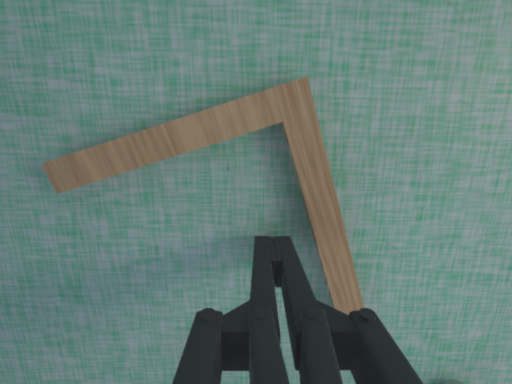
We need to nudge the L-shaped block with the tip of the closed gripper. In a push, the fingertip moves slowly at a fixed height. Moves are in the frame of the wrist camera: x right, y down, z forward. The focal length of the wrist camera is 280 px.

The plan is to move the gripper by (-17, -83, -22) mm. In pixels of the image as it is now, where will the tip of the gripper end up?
(235, 59)

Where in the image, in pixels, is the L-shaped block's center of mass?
(257, 188)

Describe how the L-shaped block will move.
It slides along with almost no turn.

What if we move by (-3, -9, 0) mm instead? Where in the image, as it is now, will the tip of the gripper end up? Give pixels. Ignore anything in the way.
(266, 230)

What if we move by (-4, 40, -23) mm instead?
(265, 358)

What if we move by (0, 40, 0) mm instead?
(272, 328)

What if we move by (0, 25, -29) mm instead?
(276, 328)

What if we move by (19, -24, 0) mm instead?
(311, 200)
